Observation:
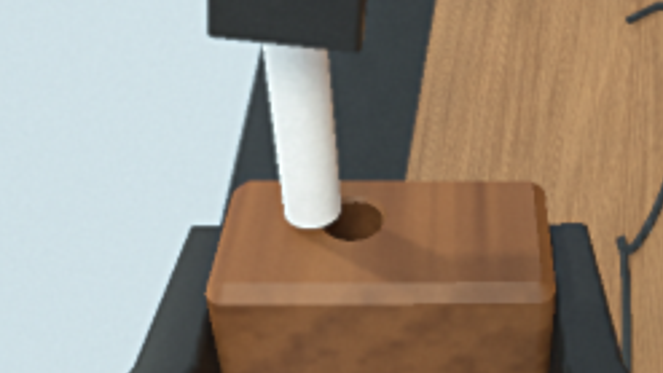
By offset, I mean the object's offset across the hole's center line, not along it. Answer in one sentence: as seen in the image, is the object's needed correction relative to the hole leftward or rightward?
Its needed correction is rightward.
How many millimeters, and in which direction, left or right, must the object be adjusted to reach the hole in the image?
4.5 mm, right
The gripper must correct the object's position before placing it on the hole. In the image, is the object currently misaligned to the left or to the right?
To the left
